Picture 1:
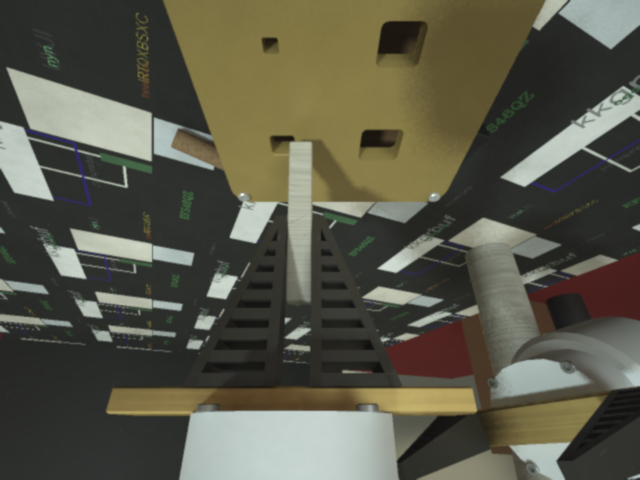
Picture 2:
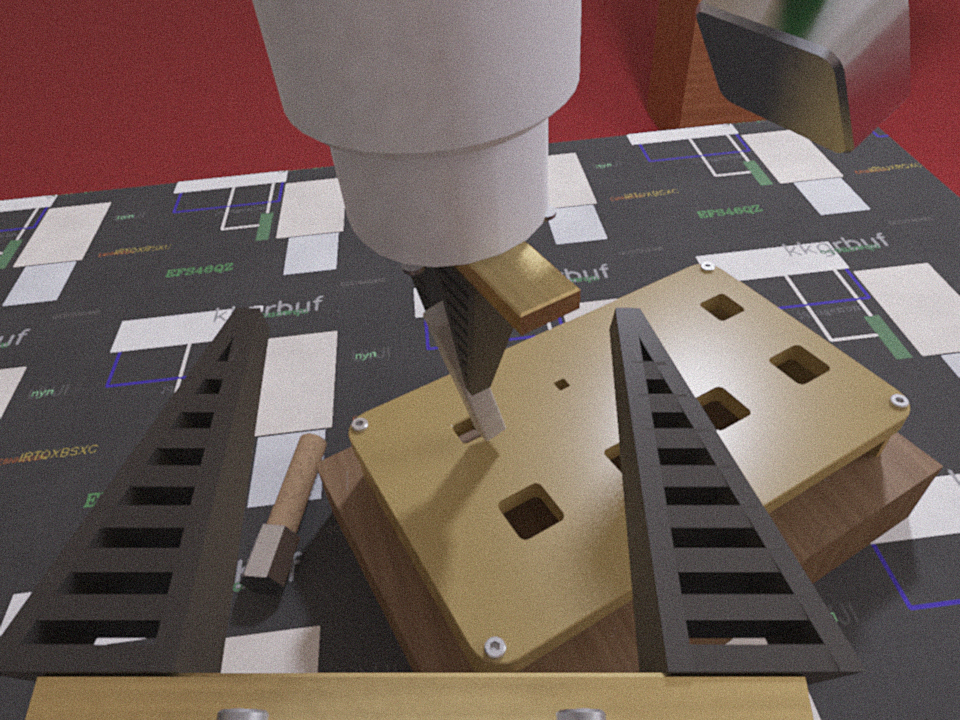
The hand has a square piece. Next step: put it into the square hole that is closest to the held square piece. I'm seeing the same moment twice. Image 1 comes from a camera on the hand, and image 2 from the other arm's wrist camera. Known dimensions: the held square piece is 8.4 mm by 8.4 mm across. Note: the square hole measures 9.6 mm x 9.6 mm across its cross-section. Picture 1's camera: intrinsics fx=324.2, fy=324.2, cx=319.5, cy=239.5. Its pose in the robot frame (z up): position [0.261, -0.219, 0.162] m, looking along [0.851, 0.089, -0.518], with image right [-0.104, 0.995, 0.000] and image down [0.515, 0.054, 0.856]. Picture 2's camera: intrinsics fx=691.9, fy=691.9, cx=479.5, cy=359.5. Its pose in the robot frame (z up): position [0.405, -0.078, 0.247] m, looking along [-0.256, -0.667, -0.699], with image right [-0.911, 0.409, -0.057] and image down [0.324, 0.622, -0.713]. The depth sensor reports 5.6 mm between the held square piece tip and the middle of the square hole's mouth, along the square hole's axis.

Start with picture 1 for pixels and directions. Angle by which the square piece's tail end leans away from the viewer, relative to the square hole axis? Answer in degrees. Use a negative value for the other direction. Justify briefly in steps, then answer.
Leading end at [301, 147]
50 mm back along its center line: [299, 276]
If it were straight, that would be at [296, 264]
The difference has a component of 15.0 px away from the viewer
At about 1.38 px/mm, that's 15.0 / 1.38 = 10.9 mm
Its tail end leans asin(10.9 / 50) = 13° that way, so its leading end points toward the viewer
Final answer: 13
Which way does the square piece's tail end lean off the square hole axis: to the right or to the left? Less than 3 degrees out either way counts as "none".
none
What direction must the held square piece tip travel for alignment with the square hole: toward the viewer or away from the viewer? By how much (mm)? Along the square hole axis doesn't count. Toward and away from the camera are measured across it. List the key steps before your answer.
Picture 1: leading end at [301, 147], square hole at [283, 145]
Picture 2: leading end at [490, 427], square hole at [469, 429]
Let g be the gap along the axis, d the offset away from picture 1's camera, and s the offset to the right in picture 1
s ≈ 7.1 mm
In picture 1 it looks -0.2 mm out along the axis: 0.68 g + 0.73 d - 0.03 s = -0.2
In picture 2 it looks 7.2 mm across the axis (right is positive): -0.95 d + 0.31 s = 7.2
Solving: g = 5.7 mm, d = -5.3 mm
Final answer: away, 5.3 mm
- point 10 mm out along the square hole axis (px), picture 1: [281, 163]
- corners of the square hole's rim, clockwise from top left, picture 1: [269, 136], [294, 136], [295, 154], [272, 154]
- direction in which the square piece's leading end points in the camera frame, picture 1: [-0.01, -0.95, 0.32]
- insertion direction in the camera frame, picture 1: [0.00, -0.86, 0.52]
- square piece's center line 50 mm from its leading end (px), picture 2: [449, 333]
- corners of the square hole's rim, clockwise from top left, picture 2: [450, 426], [474, 414], [488, 432], [463, 444]
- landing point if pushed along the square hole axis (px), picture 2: [491, 438]
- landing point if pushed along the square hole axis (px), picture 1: [301, 137]
